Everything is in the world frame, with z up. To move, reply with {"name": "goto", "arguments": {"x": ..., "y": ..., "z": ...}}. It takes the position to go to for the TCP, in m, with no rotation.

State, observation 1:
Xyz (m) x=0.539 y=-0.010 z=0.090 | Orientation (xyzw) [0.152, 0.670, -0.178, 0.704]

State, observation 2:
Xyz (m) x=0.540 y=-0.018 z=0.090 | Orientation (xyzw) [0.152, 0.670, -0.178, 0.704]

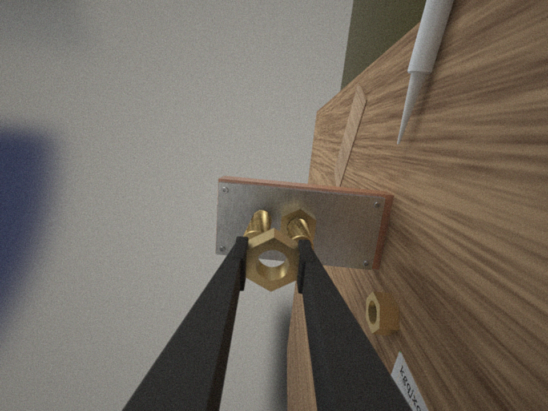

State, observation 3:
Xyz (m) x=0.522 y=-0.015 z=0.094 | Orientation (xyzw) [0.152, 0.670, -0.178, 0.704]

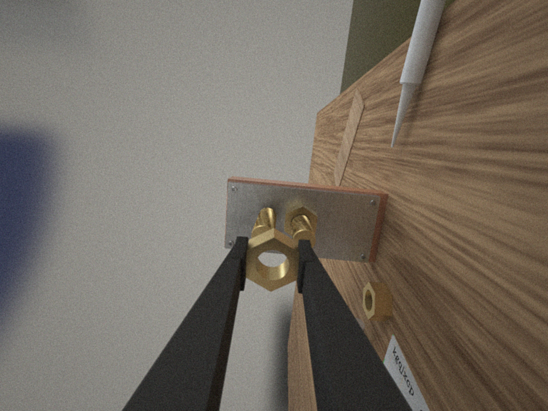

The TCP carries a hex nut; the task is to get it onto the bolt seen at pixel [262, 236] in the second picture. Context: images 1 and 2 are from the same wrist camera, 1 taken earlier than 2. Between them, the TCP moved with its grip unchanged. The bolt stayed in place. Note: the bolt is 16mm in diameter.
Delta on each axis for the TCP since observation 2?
x=-0.018 y=0.003 z=0.004
